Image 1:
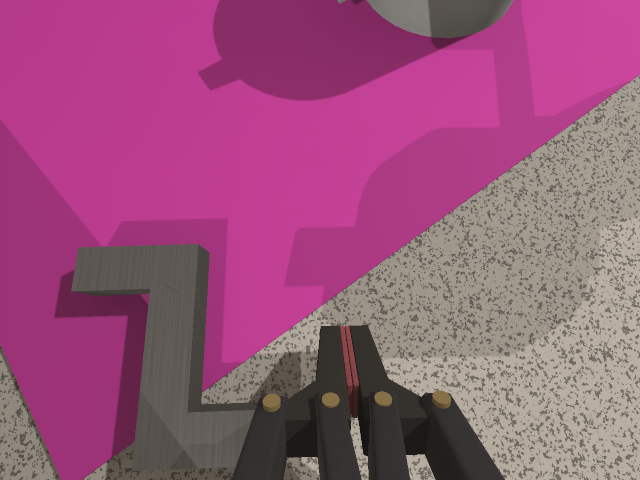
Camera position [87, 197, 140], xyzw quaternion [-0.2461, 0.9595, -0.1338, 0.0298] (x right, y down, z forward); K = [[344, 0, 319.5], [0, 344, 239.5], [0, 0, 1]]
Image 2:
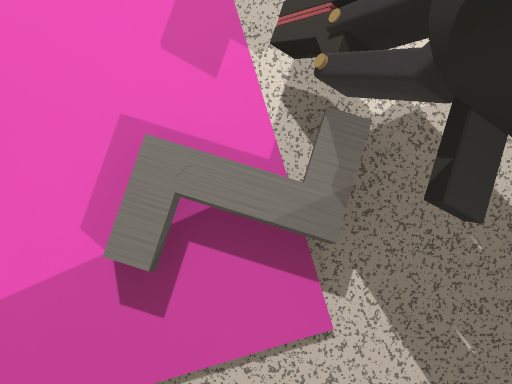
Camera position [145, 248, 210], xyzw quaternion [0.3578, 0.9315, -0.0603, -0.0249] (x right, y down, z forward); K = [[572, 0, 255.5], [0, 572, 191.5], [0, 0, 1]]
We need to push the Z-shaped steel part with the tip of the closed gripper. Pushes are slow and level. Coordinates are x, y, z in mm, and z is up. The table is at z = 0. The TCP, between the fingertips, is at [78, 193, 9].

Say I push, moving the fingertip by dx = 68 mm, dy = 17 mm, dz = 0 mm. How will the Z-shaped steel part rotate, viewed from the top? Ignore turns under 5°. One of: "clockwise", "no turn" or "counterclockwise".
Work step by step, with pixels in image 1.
The push goes from [344, 340] to [164, 292].
In image 1, it goes mostly left.
The center of mass is at [175, 347].
The push's line passes above the center of mass.
Pushing left, above the center of mass, turns it counterclockwise.
Answer: counterclockwise
